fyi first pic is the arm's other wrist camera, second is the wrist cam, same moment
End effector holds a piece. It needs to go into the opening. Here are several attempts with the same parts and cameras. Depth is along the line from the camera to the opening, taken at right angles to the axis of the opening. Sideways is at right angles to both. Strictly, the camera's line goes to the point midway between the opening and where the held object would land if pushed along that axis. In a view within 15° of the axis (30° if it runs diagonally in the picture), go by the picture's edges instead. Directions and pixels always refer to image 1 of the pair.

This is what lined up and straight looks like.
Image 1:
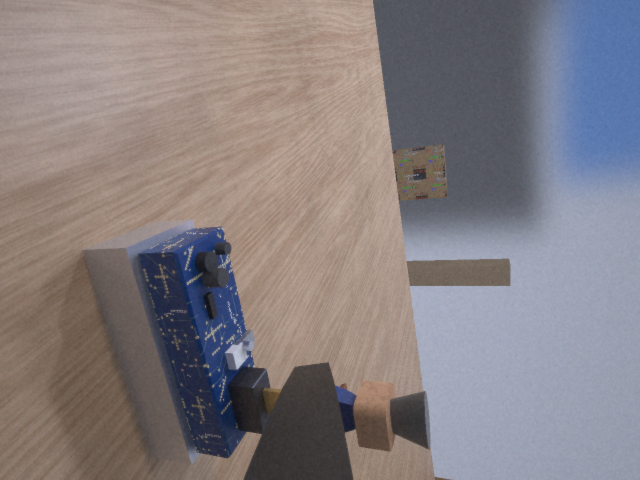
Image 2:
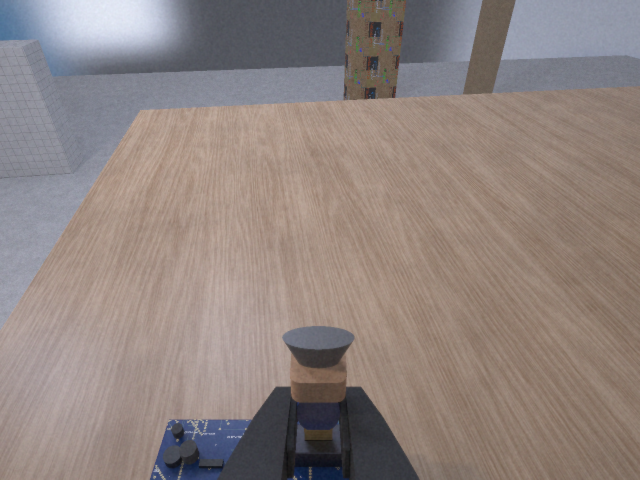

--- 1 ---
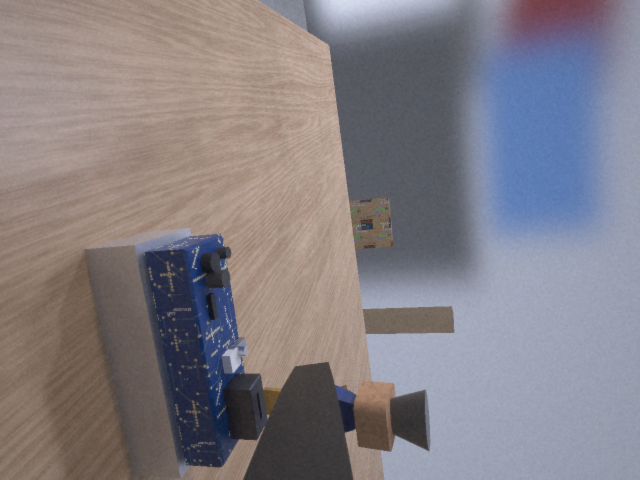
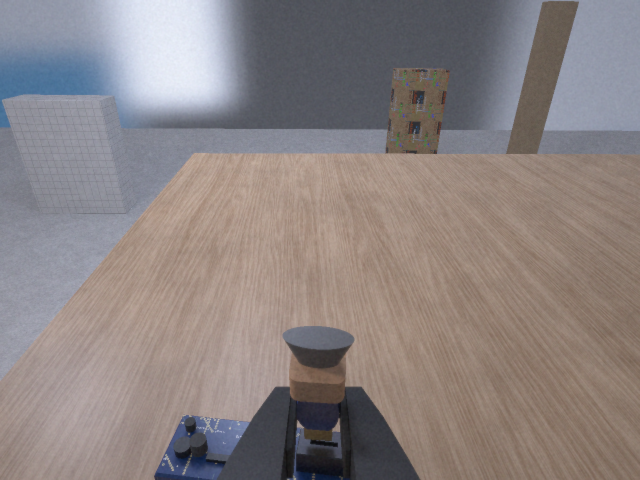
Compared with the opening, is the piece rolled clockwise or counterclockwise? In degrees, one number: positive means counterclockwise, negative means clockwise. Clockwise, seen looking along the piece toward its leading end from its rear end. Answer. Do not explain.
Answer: 2.1
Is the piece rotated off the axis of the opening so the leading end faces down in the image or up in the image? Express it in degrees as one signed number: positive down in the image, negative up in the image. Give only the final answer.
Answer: -4.6
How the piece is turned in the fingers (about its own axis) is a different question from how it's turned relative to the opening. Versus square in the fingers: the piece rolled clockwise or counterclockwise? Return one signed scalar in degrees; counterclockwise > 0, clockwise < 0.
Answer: -4.5
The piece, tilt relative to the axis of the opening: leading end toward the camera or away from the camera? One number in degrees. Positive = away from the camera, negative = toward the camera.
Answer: 6.7
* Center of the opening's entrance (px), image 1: (259, 406)

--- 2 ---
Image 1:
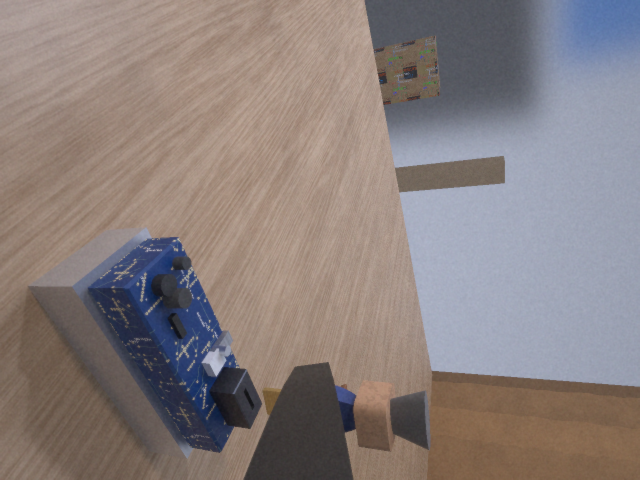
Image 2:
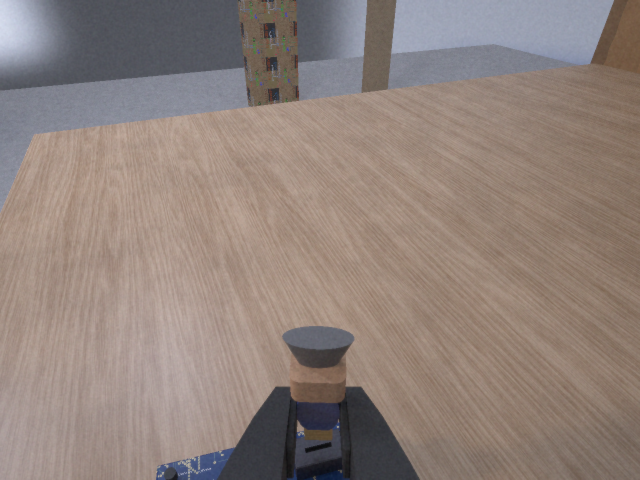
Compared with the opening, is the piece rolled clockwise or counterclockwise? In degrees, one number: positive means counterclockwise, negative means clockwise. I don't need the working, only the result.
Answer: -15.8
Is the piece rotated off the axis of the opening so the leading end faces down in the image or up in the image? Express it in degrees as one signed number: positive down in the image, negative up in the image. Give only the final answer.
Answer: 0.0
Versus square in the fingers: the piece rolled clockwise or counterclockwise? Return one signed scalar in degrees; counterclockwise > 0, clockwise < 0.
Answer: -1.9
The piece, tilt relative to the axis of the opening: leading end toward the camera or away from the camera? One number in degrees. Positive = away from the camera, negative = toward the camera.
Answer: 0.0
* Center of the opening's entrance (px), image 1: (249, 399)

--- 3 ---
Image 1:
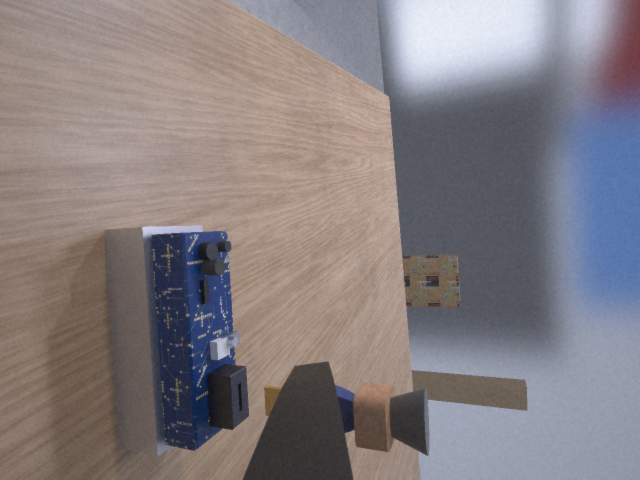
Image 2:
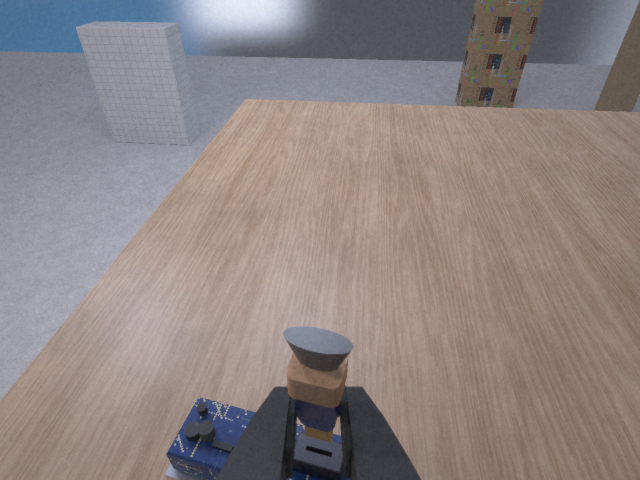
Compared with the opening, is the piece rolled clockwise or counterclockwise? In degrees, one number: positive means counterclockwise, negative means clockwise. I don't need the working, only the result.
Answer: 0.0
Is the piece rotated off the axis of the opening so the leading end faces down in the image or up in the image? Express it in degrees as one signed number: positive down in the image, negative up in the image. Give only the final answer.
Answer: 0.0
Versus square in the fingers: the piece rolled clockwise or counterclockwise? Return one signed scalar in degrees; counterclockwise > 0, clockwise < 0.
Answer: -15.6
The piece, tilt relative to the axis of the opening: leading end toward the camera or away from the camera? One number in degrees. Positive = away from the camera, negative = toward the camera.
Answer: 0.0
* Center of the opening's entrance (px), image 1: (240, 397)
